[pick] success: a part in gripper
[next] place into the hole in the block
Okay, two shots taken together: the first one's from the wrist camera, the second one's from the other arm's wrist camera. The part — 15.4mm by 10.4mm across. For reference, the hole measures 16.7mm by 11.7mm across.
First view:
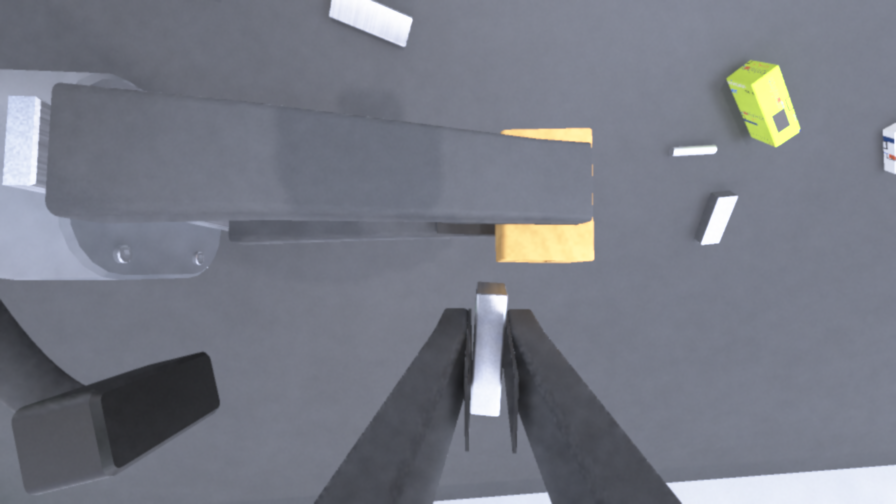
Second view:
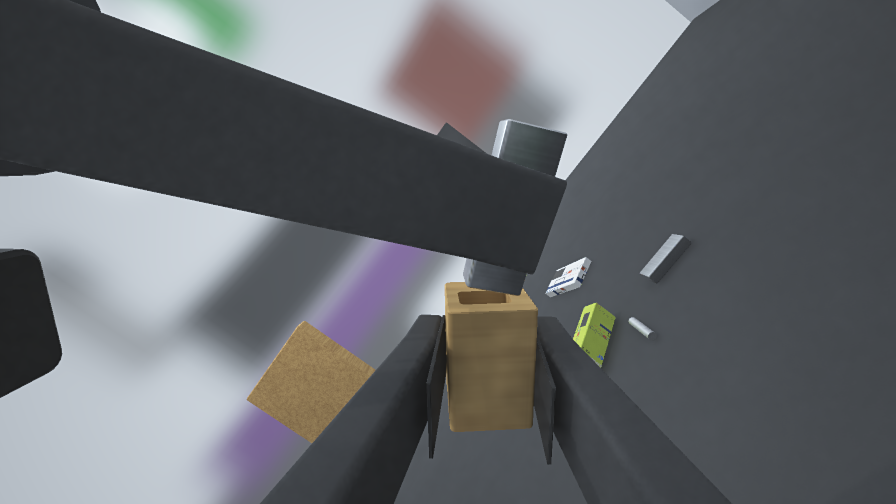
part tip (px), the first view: (491, 287)
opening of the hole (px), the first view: (534, 261)
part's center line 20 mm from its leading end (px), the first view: (488, 342)
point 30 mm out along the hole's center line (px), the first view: (534, 349)
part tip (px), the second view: (490, 285)
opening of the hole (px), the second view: (483, 297)
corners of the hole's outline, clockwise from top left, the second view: (457, 291), (505, 290), (513, 302), (459, 304)
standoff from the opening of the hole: 9.2 mm
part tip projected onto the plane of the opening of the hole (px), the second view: (490, 315)
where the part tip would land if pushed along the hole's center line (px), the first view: (491, 261)

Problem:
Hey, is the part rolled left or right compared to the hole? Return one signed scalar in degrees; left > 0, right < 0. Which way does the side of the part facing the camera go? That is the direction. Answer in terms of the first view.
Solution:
2

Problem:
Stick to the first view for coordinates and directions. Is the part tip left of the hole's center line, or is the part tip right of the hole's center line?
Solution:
left

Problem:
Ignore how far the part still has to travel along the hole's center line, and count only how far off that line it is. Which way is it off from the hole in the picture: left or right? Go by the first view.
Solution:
Left

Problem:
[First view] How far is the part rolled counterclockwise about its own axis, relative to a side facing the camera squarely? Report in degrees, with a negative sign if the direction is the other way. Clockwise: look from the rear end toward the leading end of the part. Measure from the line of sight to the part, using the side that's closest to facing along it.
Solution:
-2

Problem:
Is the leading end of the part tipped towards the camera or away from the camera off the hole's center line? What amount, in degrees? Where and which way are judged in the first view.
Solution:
13° towards

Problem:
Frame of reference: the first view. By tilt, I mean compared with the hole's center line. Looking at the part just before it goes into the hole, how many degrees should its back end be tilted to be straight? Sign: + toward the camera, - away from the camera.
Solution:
+13°

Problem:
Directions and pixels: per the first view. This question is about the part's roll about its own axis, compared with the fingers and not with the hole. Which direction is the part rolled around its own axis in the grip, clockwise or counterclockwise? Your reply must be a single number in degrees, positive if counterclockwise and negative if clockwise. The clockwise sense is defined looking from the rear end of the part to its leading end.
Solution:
0

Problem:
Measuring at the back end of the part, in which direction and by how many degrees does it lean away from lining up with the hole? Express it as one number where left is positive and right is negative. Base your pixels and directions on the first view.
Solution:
+4°

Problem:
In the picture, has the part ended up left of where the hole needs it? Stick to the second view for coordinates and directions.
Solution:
No

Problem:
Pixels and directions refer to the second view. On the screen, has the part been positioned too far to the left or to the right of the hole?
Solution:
It has been positioned too far to the right.
